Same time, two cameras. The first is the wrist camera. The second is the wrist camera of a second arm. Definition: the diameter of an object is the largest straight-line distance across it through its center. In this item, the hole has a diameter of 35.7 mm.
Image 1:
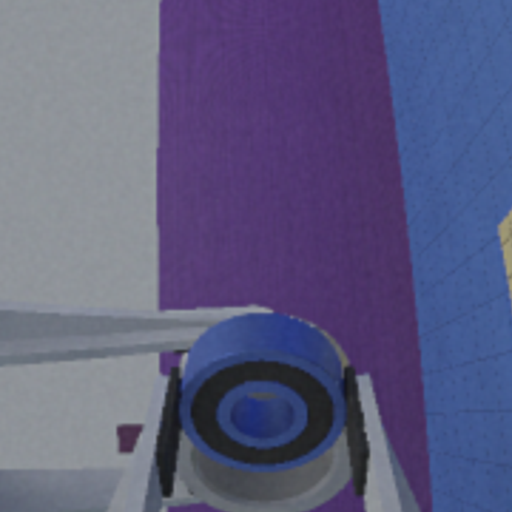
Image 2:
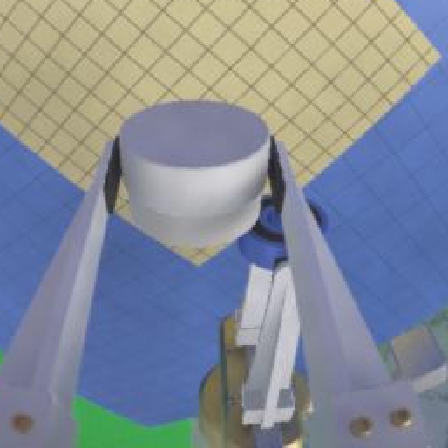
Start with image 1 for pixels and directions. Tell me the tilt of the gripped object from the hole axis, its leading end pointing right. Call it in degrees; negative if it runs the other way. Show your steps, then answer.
Leading end at [263, 377]
10 mm back along its center line: [262, 406]
If it were straight, that would be at [263, 406]
The difference has a component of 0.5 px left
At about 4.79 px/mm, that's 0.5 / 4.79 = 0.1 mm
Its rear end leans asin(0.1 / 10) = 1° that way, so its leading end points right
So: 1
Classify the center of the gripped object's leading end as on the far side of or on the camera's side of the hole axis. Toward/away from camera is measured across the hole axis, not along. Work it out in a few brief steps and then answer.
Image 1: leading end at [263, 377], hole at [264, 460]
Image 2: leading end at [284, 218], hole at [195, 205]
Let g be the gap along the axis, d the offset away from image 1's camera, and s the offset to the right in image 1
s ≈ -0.3 mm
In image 1 it looks -18.6 mm out along the axis: 0.71 g + 0.71 d = -18.6
In image 2 it looks 34.2 mm across the axis (right is positive): -1.0 d = 34.2
Solving: g = 8.0 mm, d = -34.2 mm
So: camera's side
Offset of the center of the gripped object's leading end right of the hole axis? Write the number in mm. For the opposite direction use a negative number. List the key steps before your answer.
Leading end at [263, 377], hole at [264, 460]
Gap along the axis ≈ 7.9 mm
Pushed straight in, it lands at [263, 356]
Its miss has a component of 1.3 px left
Scale that way ≈ 4.11 px/mm
Offset = 1.3 / 4.11 = 0.3 mm
So: -0.3
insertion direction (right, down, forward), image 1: [-0.02, -0.37, 0.93]
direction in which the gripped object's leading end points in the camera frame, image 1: [-0.01, -0.38, 0.93]
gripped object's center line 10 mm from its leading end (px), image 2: [281, 237]
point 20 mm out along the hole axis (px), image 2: [195, 243]
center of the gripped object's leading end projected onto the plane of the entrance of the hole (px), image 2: [286, 202]
